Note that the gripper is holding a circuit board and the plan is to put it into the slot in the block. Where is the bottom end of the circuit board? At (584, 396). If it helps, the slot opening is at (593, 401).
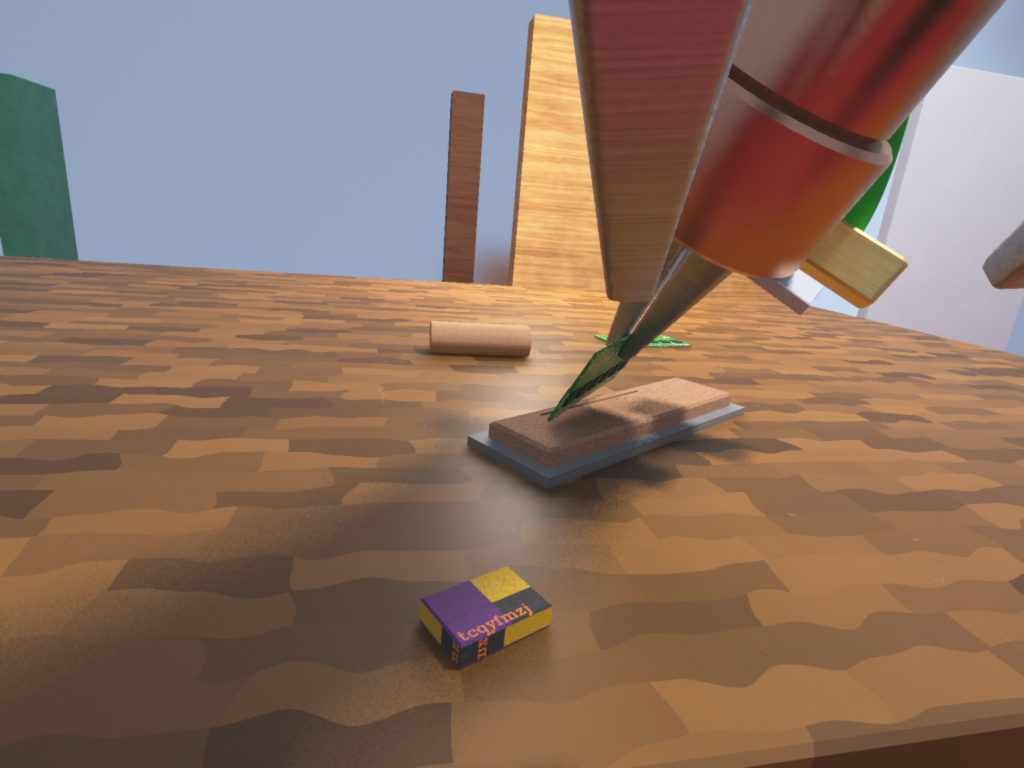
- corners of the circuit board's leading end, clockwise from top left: (548, 418), (611, 377), (613, 378), (550, 421)
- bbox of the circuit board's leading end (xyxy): [548, 377, 613, 421]
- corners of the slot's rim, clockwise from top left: (540, 414), (634, 390), (637, 391), (543, 415)
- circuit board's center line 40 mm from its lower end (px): (625, 341)
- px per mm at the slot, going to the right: 1.8
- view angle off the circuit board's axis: 61.1 degrees
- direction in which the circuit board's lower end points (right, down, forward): [-0.46, 0.71, 0.53]
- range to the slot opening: 31.4 cm
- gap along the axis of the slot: 4 mm
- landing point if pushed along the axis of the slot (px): (583, 403)
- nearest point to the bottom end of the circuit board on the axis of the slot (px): (594, 394)
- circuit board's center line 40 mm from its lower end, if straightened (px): (593, 324)
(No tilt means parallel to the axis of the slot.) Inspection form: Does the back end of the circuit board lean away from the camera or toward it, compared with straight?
The back end leans 15.0° toward the camera.
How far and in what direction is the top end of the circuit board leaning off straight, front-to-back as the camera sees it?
15.0° toward the camera
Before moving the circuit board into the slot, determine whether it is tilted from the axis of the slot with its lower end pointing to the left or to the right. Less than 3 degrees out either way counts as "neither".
left
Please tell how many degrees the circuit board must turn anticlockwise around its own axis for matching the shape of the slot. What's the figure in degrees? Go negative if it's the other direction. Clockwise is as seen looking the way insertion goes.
-16.7
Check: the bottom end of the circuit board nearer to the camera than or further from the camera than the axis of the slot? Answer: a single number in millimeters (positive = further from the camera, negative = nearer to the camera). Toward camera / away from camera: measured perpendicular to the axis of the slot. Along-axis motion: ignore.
-6
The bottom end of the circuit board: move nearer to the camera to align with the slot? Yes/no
no
